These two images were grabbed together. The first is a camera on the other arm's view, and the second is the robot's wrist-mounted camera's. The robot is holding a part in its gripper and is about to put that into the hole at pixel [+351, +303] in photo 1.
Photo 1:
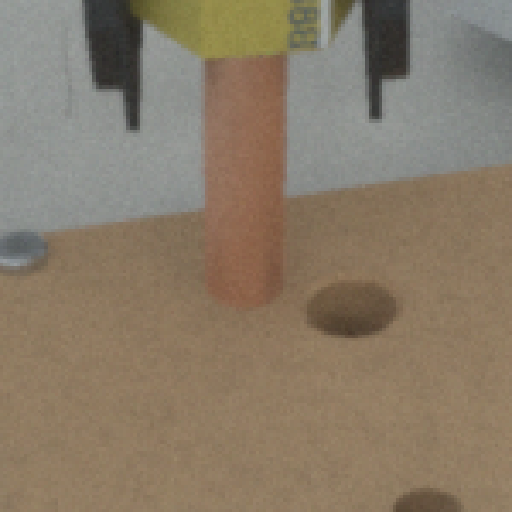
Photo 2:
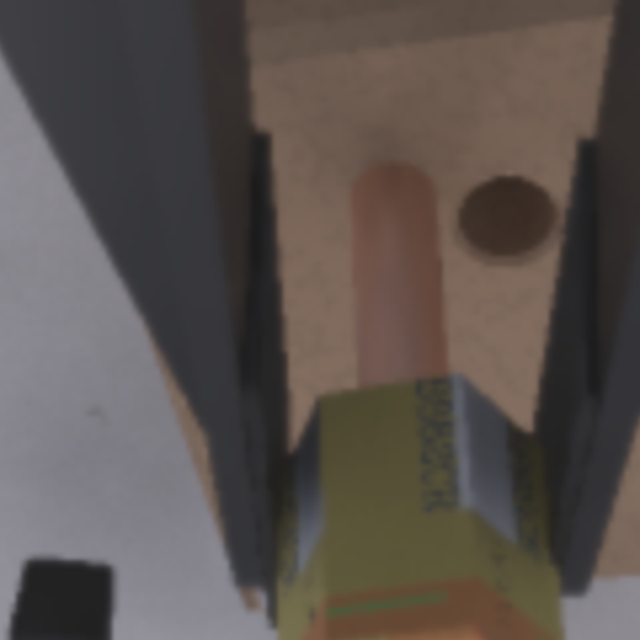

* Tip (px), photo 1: (244, 286)
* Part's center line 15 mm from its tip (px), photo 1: (245, 151)
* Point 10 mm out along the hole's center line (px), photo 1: (349, 214)
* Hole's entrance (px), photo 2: (507, 222)
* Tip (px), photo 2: (393, 195)
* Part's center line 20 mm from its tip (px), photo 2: (403, 367)
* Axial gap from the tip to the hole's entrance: 0 mm
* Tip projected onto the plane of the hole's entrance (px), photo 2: (393, 192)
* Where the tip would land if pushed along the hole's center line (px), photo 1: (244, 289)
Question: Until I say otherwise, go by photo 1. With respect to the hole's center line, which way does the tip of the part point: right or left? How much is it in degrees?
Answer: 3 deg left
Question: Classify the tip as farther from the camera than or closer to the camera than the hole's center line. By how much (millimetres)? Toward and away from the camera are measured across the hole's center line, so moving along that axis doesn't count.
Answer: 3 mm farther
